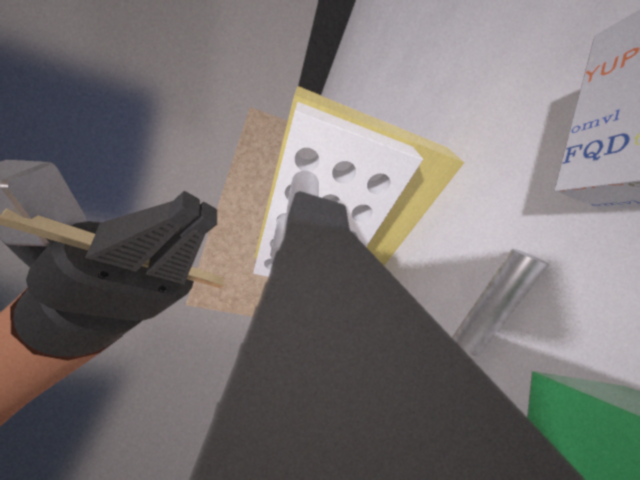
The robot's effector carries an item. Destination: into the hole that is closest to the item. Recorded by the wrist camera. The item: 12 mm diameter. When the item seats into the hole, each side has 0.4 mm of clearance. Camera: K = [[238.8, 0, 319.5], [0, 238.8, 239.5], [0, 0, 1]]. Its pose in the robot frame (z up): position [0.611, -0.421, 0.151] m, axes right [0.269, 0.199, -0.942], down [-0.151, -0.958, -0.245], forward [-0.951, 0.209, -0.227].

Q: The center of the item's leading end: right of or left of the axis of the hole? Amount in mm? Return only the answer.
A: 0.0 mm
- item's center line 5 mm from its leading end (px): [304, 189]

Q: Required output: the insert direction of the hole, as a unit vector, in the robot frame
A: [-0.62, 0.79, 0.00]
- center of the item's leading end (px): [305, 183]
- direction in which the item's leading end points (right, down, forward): [-0.01, -0.66, 0.75]

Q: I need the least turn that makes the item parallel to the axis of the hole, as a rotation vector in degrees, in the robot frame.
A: [0, 0, 0]
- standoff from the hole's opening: 25.0 mm
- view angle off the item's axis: 28 degrees
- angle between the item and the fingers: 0 degrees

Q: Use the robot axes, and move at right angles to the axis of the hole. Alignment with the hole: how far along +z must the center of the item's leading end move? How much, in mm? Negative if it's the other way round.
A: 0.0

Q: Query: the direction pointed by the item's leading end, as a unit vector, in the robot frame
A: [-0.62, 0.79, 0.00]
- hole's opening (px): [306, 160]
